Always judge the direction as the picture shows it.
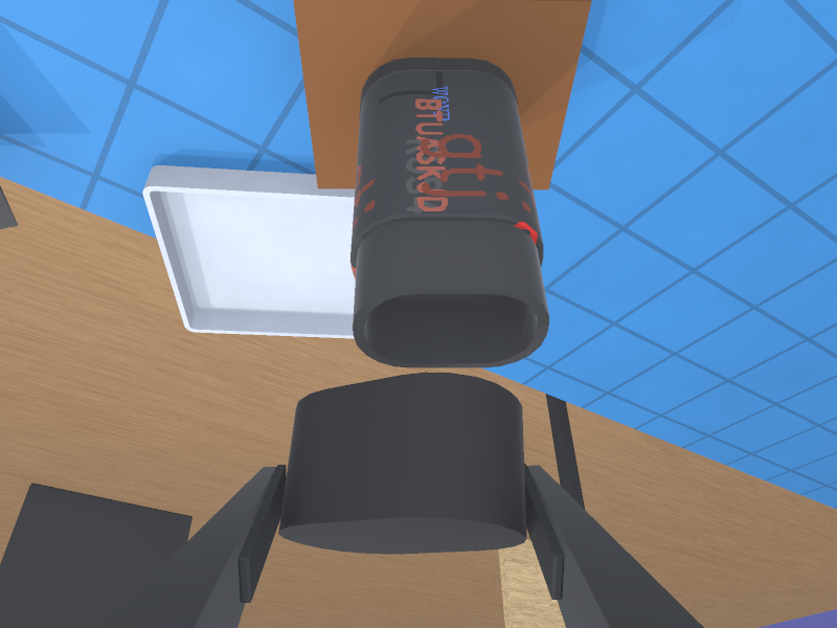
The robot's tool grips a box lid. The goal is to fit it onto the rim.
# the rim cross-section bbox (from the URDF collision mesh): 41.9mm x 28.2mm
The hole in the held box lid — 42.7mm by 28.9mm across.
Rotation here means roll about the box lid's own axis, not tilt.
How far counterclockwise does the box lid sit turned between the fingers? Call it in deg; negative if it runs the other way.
31
